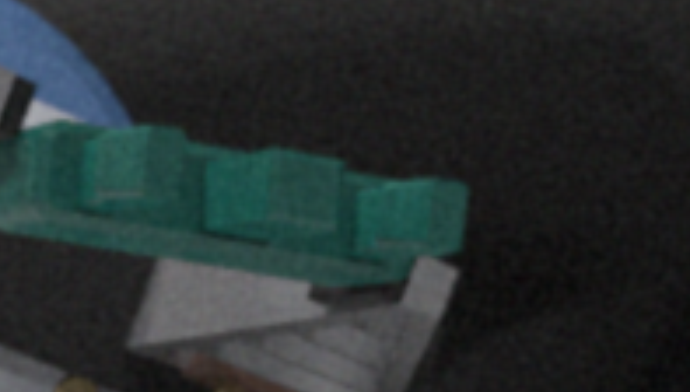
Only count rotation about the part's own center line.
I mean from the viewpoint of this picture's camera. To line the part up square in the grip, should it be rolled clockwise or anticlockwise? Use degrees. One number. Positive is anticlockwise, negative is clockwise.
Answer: -14

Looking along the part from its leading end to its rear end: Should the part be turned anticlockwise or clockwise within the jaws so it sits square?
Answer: clockwise
